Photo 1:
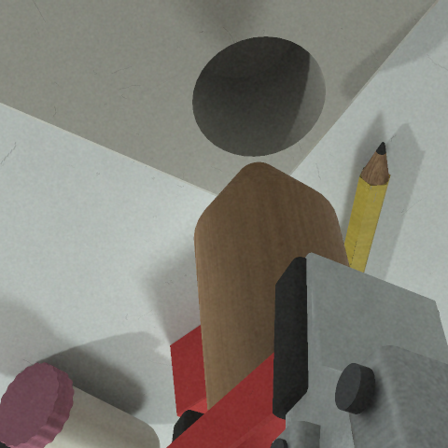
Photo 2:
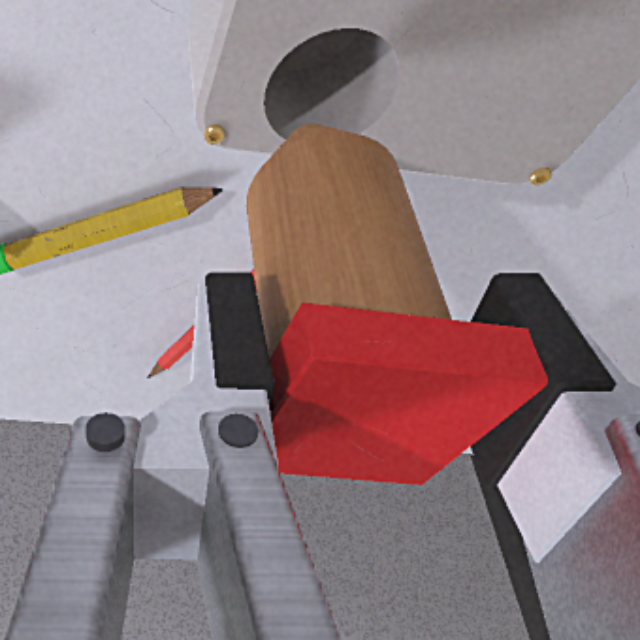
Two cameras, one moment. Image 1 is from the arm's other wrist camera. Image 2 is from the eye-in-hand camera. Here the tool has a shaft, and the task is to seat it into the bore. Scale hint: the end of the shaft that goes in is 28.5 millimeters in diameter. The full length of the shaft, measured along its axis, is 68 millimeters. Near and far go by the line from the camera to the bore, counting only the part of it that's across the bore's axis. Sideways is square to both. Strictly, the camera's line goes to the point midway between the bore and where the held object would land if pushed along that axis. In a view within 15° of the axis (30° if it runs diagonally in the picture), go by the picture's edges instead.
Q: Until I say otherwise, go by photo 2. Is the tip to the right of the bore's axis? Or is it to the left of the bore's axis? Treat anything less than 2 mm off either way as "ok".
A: Left
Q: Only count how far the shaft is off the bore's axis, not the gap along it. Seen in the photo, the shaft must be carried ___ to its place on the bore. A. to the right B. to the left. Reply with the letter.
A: A
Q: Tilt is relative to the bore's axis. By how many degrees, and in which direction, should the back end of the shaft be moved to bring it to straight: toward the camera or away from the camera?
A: 2.4°, away from the camera
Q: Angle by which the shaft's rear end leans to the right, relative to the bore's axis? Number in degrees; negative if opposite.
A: -0.3
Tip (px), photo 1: [257, 178]
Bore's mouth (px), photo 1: [259, 101]
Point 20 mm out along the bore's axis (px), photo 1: [275, 161]
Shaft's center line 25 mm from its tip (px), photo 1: [271, 266]
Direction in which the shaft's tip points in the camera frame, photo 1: [-0.12, -0.82, 0.56]
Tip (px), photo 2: [308, 141]
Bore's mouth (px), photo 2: [330, 92]
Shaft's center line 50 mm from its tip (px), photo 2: [352, 332]
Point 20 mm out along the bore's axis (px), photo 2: [348, 151]
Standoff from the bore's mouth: 16.4 mm
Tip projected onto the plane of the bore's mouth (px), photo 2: [296, 93]
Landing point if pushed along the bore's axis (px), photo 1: [245, 129]
